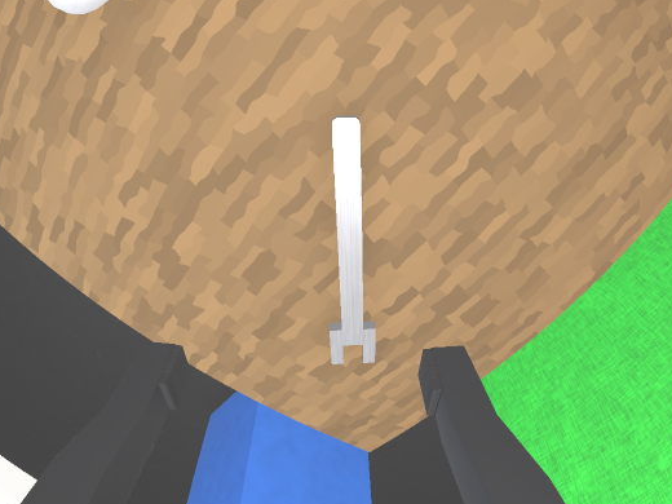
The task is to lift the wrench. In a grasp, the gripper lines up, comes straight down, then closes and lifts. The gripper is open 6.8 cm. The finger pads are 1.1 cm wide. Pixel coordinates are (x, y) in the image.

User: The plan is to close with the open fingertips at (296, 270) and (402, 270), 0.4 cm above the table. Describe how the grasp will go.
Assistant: It's held firmly, and lifts cleanly.
